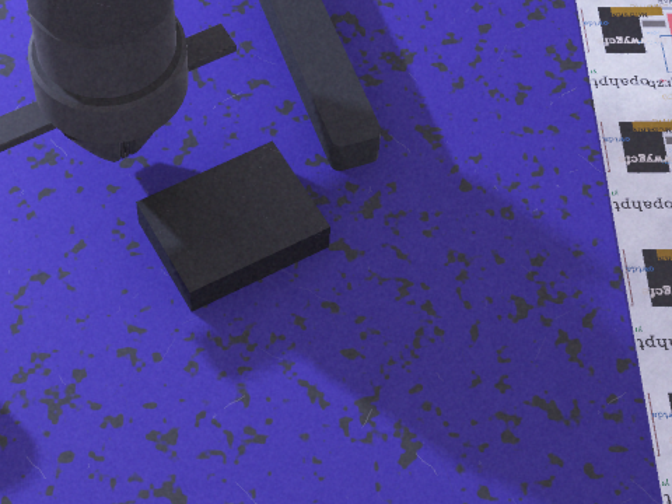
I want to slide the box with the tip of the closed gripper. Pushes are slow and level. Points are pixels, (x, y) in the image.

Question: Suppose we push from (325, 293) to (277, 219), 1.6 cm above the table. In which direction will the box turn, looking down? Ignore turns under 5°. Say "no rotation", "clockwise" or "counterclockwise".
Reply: counterclockwise
